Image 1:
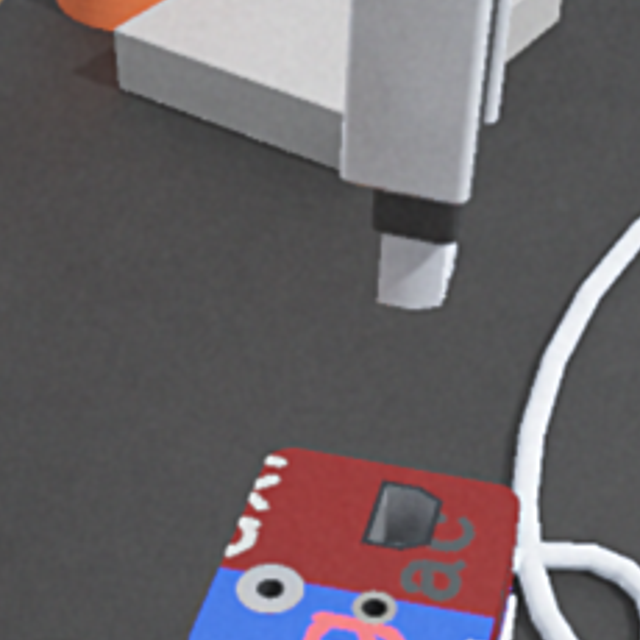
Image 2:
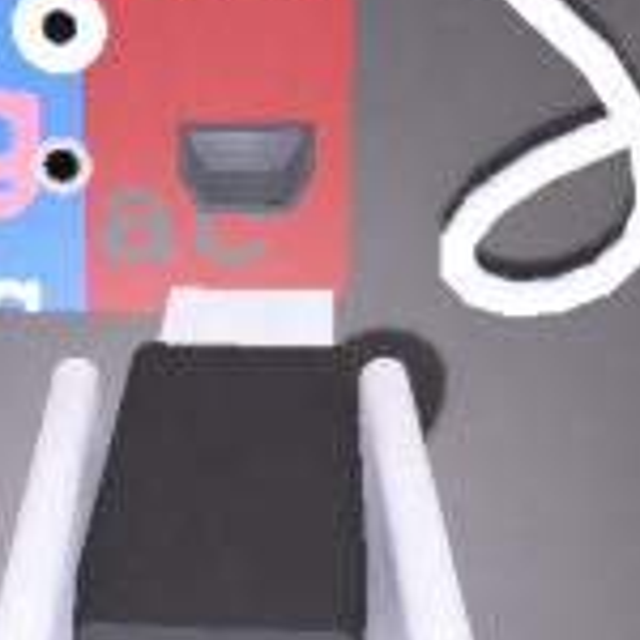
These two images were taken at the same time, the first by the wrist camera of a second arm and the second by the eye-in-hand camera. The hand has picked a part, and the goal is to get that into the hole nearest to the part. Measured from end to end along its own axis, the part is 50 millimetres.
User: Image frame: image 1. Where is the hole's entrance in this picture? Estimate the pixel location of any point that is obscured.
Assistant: (404,516)
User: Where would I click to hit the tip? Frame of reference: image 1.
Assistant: (417,280)
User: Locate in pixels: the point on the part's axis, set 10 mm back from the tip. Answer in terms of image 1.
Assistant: (422,226)
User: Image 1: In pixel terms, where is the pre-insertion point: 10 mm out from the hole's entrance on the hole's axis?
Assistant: (406,472)
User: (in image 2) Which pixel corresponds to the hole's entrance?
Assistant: (246,167)
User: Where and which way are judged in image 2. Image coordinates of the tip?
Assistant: (251,334)
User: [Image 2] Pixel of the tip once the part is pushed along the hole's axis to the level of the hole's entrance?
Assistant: (246,167)
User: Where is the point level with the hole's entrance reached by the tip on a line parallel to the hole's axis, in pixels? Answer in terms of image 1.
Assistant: (404,516)
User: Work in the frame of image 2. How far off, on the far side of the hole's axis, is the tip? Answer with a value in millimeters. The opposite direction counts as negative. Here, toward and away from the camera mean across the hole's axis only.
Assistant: 0.0
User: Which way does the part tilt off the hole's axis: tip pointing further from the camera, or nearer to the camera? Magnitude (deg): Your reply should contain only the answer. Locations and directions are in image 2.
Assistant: 2.3° nearer
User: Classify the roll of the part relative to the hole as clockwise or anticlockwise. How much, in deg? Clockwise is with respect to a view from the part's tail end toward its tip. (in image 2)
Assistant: 0.0°
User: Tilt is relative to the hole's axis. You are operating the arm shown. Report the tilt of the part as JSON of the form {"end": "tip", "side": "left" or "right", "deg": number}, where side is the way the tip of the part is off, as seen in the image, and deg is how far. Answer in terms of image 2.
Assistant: {"end": "tip", "side": "right", "deg": 3.1}
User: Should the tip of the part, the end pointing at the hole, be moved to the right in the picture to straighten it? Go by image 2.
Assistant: No
